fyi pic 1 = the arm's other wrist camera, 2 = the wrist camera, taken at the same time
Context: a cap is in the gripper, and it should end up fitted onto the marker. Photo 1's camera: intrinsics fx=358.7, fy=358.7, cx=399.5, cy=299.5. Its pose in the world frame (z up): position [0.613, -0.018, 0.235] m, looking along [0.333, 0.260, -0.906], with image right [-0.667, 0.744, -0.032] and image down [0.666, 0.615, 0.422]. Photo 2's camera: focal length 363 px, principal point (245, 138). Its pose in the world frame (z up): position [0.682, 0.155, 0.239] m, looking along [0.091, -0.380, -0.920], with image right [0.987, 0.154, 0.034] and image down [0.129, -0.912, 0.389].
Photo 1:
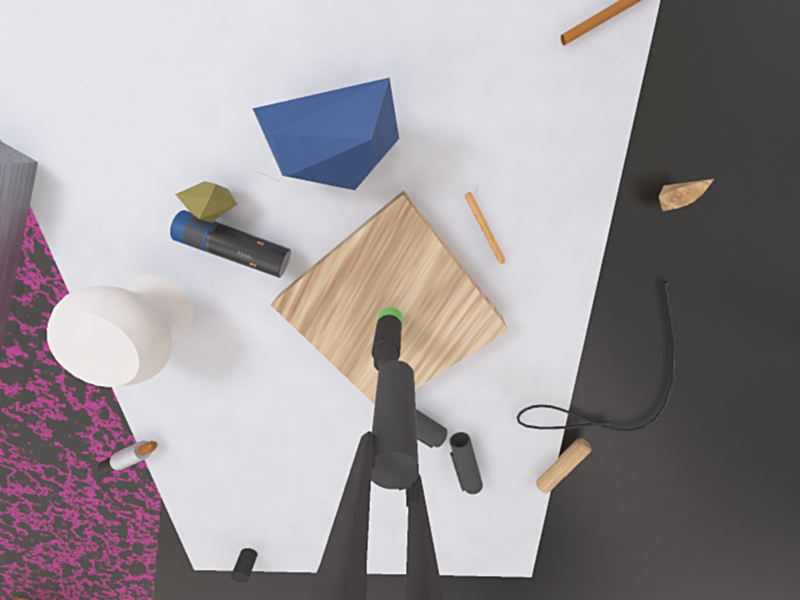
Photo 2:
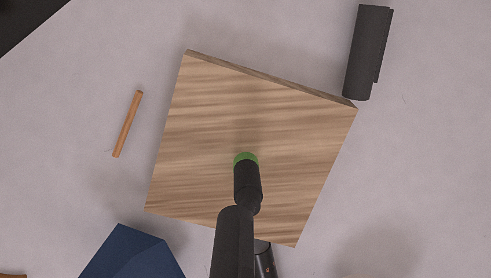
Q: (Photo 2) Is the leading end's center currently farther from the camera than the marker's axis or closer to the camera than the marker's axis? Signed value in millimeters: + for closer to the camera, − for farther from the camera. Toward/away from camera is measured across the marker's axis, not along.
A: 4

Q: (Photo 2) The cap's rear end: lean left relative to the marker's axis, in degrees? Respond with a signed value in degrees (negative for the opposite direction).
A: 2.4

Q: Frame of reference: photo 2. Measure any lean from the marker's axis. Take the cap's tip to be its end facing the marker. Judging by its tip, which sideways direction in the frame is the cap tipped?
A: Right

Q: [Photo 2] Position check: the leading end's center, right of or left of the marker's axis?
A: left
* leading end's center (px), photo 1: (396, 375)
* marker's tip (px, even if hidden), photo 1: (383, 371)
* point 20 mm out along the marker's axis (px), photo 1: (380, 396)
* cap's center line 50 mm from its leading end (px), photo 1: (393, 454)
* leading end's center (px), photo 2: (235, 220)
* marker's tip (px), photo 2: (249, 214)
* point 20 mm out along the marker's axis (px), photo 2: (251, 239)
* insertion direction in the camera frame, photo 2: [-0.03, -0.39, 0.92]
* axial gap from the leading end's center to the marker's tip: 9 mm
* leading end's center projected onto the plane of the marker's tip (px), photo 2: (235, 209)
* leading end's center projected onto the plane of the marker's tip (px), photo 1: (396, 364)
